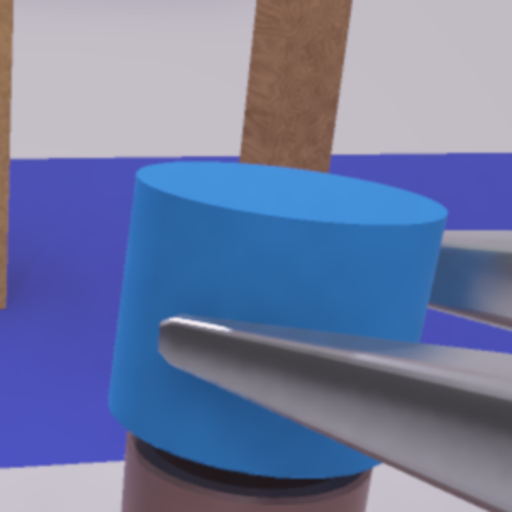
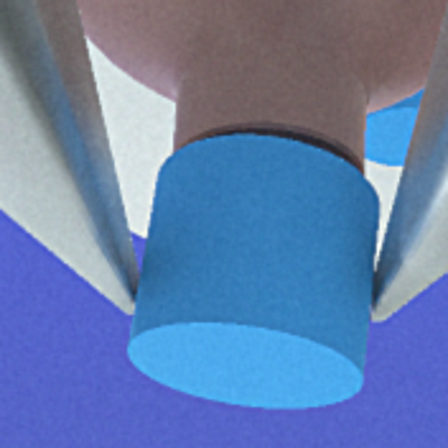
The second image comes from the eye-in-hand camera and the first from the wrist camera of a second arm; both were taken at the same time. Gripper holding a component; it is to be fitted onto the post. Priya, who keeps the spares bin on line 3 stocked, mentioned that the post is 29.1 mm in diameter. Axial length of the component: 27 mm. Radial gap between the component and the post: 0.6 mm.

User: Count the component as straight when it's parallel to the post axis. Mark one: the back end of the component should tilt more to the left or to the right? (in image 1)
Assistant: left
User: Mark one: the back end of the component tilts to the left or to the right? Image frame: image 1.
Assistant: right
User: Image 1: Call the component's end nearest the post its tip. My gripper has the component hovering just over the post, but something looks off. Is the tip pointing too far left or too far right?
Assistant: Too far left.
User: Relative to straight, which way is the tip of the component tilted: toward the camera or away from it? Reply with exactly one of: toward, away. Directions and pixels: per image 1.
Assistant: toward
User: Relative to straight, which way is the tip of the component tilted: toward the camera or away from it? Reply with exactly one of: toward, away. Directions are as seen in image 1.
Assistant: toward
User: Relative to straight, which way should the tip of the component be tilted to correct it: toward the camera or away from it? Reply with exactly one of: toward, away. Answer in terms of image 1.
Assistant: away
